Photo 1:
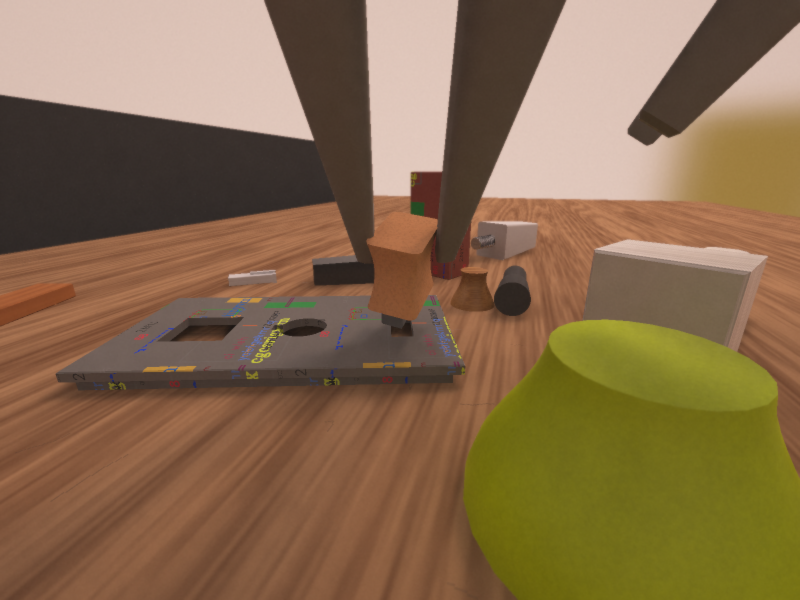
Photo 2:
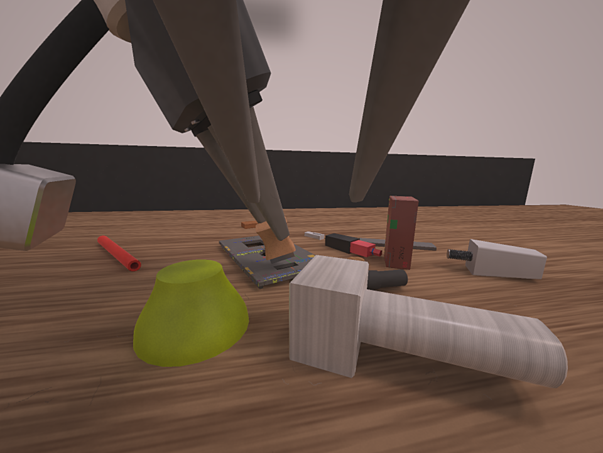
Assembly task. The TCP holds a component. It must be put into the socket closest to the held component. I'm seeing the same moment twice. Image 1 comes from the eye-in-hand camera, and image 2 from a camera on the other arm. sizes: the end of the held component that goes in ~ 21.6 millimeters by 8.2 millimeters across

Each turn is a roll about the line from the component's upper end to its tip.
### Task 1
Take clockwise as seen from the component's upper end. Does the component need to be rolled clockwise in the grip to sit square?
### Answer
no
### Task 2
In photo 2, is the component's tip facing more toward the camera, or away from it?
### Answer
away
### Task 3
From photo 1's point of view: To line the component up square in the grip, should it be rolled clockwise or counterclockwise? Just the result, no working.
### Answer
counterclockwise
